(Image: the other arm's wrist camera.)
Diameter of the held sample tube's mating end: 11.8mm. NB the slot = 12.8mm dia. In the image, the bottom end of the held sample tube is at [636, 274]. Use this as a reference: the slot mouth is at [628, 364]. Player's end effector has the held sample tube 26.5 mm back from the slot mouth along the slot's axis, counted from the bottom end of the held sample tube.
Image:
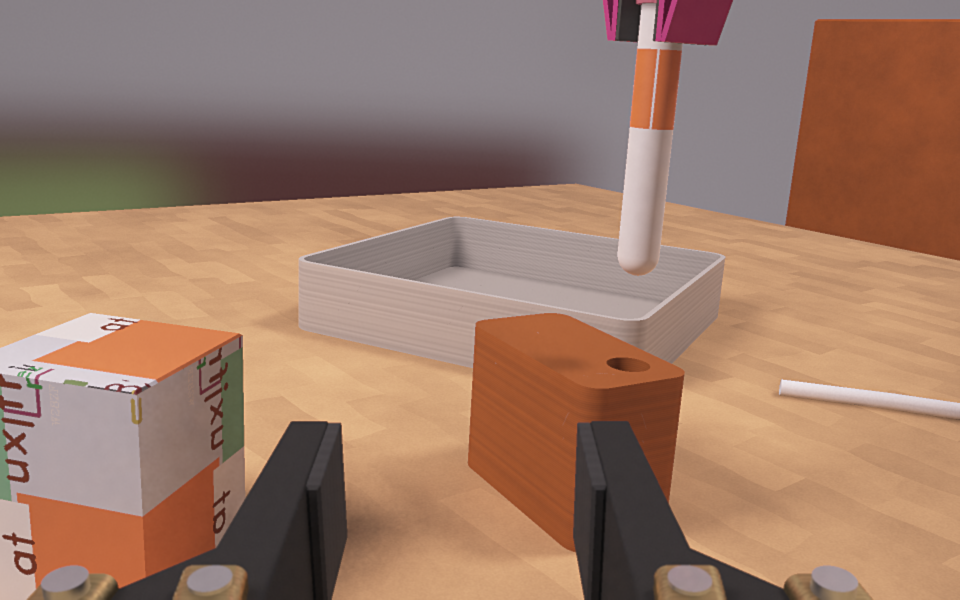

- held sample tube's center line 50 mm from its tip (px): [654, 95]
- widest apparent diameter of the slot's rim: 44 px
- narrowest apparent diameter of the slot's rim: 14 px
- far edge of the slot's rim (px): [628, 357]
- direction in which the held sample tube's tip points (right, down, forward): [-0.05, 0.96, 0.26]
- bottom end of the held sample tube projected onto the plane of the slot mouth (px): [627, 362]
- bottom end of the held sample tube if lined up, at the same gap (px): [637, 276]
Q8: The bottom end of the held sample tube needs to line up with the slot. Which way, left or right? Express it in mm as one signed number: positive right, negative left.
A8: 0.3
